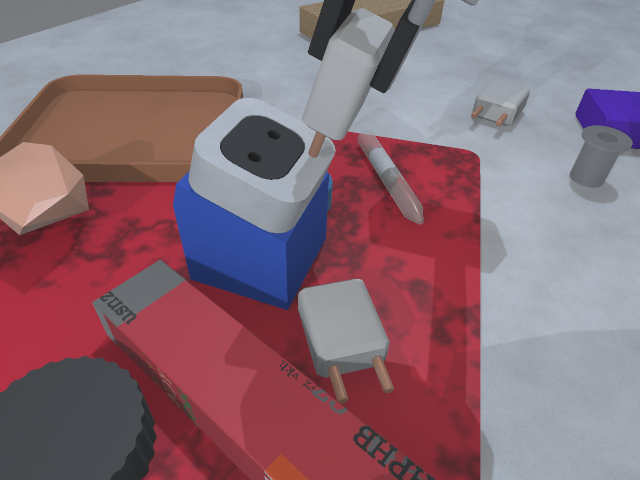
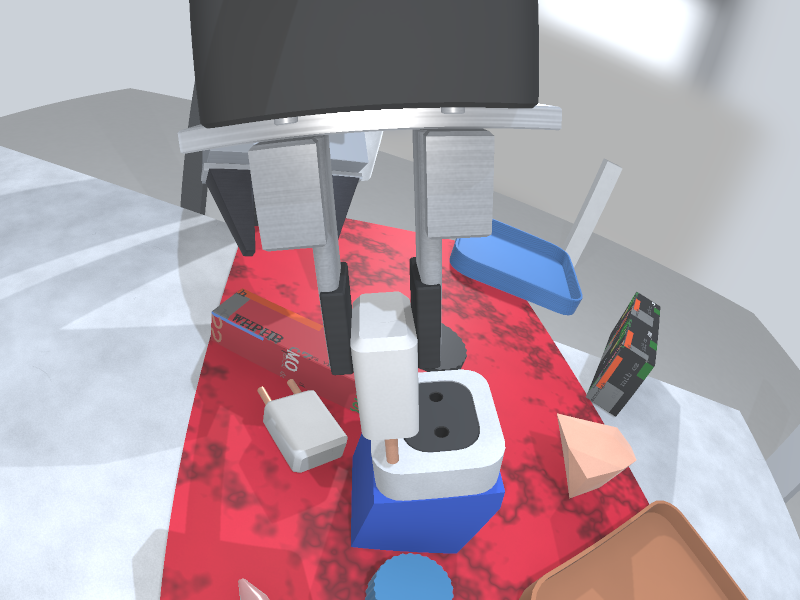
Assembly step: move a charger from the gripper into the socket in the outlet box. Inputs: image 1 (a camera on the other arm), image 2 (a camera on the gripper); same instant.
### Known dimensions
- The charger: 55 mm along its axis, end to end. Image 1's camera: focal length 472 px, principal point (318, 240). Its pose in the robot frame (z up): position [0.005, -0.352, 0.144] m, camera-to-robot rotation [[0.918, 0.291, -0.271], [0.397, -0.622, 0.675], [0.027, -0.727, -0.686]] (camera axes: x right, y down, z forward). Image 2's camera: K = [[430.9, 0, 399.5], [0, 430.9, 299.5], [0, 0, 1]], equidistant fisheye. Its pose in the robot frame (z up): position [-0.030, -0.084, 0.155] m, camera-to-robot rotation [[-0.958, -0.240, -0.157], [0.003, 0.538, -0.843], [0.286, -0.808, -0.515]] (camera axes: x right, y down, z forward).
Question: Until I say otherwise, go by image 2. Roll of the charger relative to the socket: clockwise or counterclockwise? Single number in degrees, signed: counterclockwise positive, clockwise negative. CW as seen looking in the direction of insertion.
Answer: 1
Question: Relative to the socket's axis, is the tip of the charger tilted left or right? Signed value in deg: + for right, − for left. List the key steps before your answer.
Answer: Tip at (391, 441)
50 mm back along its center line: (382, 326)
If it were straight, that would be at (383, 335)
The difference has a component of 1.2 px left
At about 3.38 px/mm, that's 1.2 / 3.38 = 0.4 mm
Its rear end leans asin(0.4 / 50) = 0° that way
=> 0
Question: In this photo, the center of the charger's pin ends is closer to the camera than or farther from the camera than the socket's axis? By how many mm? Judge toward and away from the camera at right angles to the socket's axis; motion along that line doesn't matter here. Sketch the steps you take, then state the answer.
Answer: Image 2: tip at (391, 441), socket at (438, 413)
Image 1: tip at (320, 141), socket at (264, 145)
Let g be the gap along the axis, d the offset away from image 2's camera, and s the offset to the right in image 2
s ≈ -18.3 mm
In image 2 it looks -11.0 mm out along the axis: 0.66 g + 0.75 d + 0.06 s = -11.0
In image 1 it looks 9.5 mm out along the axis: 0.78 g - 0.59 d + 0.2 s = 9.5
Solving: g = 4.1 mm, d = -16.8 mm
=> Closer, 16.8 mm
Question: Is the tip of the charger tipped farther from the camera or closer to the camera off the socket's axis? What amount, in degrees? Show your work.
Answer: If it were straight, the charger would be seen about 38° from end-on
It's seen about 43° from end-on
Its rear end leans 43 - 38 = 5° farther from the camera, so its tip points closer to the camera
=> Closer, 5 degrees
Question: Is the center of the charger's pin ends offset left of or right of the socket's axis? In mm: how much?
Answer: Left, 18.3 mm
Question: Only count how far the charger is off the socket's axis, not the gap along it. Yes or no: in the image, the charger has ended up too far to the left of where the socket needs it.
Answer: Yes
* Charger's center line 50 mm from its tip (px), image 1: (362, 42)
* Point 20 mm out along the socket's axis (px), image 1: (276, 107)
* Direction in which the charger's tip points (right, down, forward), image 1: [-0.29, 0.55, 0.78]
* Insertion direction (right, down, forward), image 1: [-0.32, 0.61, 0.73]
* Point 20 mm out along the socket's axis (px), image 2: (440, 378)
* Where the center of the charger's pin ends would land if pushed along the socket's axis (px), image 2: (391, 447)
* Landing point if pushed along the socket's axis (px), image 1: (317, 148)
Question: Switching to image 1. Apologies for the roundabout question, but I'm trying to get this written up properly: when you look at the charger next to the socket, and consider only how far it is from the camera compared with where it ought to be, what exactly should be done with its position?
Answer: Move it closer to the camera
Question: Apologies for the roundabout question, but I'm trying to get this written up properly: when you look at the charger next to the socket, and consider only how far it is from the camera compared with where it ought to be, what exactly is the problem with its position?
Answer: It's too far from the camera
